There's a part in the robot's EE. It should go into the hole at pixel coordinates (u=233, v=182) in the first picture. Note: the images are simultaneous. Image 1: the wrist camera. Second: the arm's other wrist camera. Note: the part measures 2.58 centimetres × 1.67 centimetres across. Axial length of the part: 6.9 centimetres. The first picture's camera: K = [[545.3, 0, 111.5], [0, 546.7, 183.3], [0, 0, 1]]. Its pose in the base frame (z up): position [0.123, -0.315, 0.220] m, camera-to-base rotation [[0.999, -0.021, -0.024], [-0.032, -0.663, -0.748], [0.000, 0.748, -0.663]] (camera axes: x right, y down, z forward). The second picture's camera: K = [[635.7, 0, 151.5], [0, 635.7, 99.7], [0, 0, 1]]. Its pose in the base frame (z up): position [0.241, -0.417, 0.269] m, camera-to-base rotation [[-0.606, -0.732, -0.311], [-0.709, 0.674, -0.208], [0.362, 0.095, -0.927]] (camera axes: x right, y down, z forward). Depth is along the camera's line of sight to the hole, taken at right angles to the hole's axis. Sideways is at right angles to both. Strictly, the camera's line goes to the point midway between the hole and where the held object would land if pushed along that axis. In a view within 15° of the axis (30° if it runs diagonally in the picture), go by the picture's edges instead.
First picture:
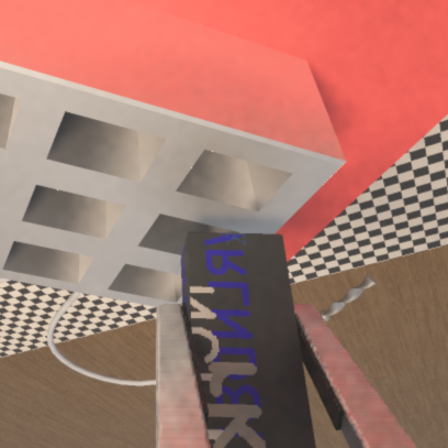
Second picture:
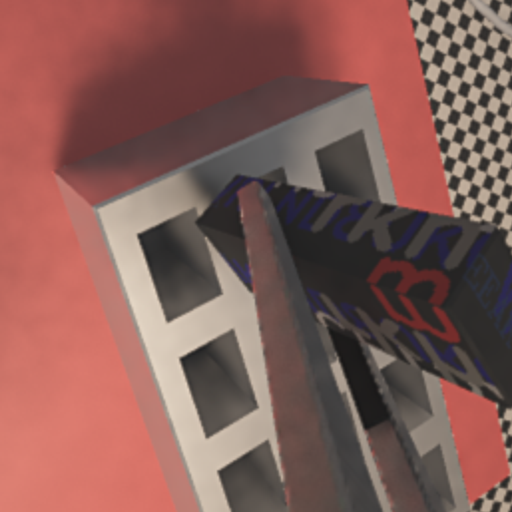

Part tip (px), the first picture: [229, 245]
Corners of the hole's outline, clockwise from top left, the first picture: [204, 149], [292, 173], [258, 211], [175, 191]
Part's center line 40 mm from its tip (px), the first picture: [243, 393]
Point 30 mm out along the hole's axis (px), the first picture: [251, 277]
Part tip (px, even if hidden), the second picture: [241, 233]
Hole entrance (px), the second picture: [181, 265]
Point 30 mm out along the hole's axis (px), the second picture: [236, 311]
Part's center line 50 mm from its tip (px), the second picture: [406, 286]
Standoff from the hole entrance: 9.6 mm
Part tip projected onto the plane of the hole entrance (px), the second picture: [224, 222]
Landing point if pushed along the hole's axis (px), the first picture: [224, 218]

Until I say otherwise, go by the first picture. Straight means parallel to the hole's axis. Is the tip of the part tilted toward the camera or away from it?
toward

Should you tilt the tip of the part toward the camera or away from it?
away

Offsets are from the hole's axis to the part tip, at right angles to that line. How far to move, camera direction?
15.5 mm toward the camera.

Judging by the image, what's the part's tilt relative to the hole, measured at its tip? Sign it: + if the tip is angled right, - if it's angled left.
4.0°

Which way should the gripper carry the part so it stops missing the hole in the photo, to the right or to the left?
It should carry it to the right.

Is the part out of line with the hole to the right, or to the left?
left

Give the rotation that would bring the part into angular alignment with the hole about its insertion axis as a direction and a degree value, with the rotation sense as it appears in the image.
clockwise 20.1 deg

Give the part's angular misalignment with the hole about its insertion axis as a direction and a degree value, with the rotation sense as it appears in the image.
anticlockwise 20.1 deg

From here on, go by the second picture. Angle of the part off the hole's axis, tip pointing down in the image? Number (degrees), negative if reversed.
8.1

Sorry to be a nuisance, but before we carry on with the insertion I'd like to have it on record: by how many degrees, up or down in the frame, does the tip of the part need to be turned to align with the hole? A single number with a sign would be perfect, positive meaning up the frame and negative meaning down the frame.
+8.1°
